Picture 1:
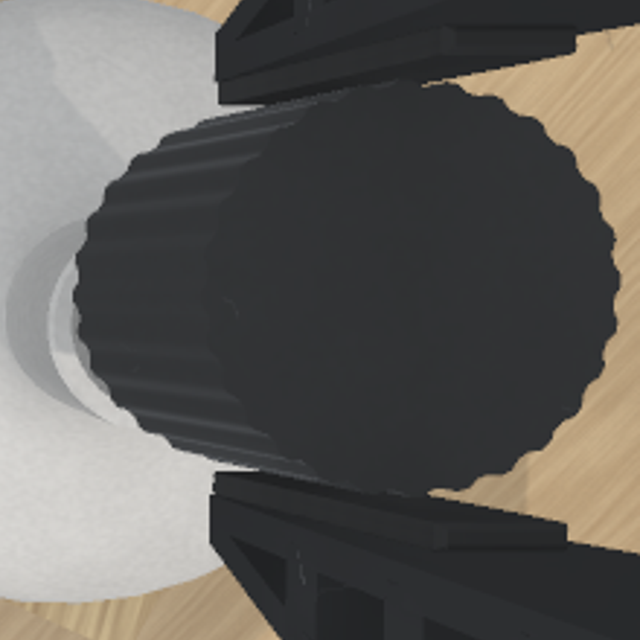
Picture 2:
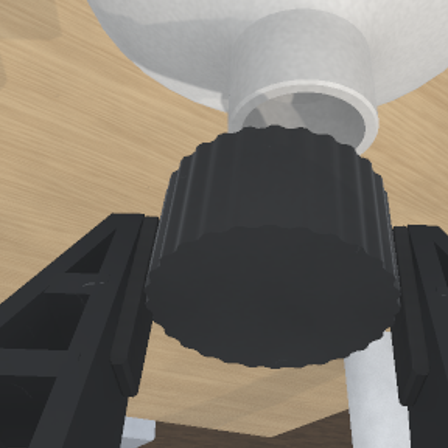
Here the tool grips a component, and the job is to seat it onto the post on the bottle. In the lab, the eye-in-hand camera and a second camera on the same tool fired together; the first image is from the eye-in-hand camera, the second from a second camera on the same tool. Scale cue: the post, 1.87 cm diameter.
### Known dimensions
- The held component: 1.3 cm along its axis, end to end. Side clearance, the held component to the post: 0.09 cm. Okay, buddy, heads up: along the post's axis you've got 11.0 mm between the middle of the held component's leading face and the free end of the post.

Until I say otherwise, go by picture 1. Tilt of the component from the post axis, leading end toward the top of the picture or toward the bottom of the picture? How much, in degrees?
4° down
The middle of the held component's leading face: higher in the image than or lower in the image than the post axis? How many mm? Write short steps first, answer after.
Leading end at [247, 289], post at [175, 324]
Gap along the axis ≈ 11.0 mm
Pushed straight on, it lands at [177, 282]
Its miss has a component of 41.4 px toward the top of the picture
Scale that way ≈ 12.37 px/mm
Offset = 41.4 / 12.37 = 3.3 mm
Answer: 3.3 mm higher
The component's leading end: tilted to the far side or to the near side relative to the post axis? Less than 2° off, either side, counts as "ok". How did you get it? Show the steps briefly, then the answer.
Leading end at [247, 289]
10 mm back along its center line: [367, 289]
If it were straight, that would be at [330, 296]
The difference has a component of 37.0 px to the far side
At about 18.33 px/mm, that's 37.0 / 18.33 = 2.0 mm
Its tail end leans asin(2.0 / 10) = 12° that way, so its leading end points to the near side
Answer: near side
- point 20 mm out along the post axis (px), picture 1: [317, 348]
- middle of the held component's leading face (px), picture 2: [277, 209]
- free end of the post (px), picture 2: [303, 133]
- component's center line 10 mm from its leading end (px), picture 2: [273, 282]
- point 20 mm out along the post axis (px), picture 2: [309, 283]
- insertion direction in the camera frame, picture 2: [-0.02, -0.85, 0.53]
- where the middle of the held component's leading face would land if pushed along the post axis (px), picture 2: [276, 133]
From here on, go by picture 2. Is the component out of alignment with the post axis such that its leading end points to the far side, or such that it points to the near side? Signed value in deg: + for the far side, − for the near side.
12
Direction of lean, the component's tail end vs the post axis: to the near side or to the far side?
near side
